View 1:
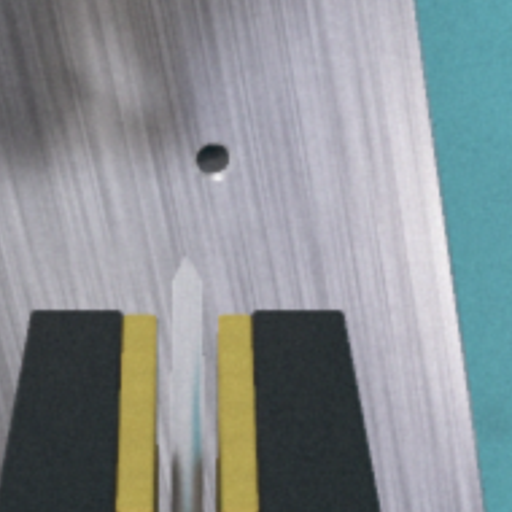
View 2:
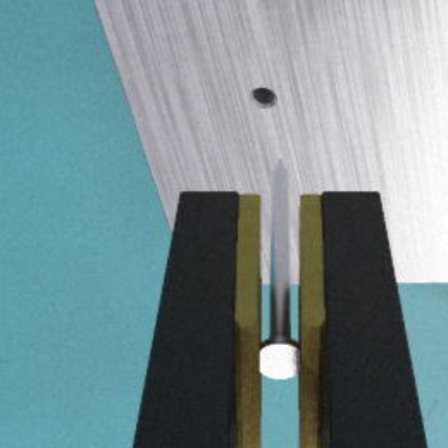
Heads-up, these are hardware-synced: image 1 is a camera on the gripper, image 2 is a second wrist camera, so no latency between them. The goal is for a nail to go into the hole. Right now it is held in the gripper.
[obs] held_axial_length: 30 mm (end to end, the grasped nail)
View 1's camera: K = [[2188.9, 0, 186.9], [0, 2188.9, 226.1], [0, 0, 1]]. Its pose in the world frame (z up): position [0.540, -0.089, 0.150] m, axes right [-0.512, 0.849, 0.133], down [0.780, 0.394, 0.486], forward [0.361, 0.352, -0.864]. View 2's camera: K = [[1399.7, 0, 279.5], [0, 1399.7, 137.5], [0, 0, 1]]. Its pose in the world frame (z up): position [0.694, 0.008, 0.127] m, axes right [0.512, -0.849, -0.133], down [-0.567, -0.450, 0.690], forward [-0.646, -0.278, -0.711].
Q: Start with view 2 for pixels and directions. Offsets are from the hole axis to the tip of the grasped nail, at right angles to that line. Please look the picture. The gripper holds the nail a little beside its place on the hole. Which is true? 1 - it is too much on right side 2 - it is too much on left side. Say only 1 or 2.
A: 1

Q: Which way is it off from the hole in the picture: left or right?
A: Right

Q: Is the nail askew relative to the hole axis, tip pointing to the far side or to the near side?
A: far side

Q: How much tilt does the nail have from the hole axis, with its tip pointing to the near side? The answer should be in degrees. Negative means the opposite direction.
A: -8.5

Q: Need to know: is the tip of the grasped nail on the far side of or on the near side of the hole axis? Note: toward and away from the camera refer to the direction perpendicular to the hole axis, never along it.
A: near side

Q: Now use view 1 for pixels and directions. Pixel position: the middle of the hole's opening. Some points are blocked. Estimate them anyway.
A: (213, 161)

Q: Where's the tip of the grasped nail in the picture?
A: (187, 256)

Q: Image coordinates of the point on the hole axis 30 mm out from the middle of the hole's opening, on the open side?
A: (283, 387)

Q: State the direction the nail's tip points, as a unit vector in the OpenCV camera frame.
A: [0.00, -0.60, 0.80]

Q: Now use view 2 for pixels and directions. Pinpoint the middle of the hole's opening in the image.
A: (263, 98)

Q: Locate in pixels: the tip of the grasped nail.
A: (280, 159)

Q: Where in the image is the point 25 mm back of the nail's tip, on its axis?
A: (280, 323)

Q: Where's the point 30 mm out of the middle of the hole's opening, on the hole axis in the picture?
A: (220, 301)

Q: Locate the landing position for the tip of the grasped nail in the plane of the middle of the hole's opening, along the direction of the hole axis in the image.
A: (292, 91)

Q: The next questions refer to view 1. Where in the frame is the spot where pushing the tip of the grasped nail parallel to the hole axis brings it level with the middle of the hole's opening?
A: (167, 181)

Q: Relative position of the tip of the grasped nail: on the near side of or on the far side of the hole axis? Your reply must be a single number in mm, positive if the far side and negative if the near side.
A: 1

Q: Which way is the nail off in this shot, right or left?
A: It's off to the left.
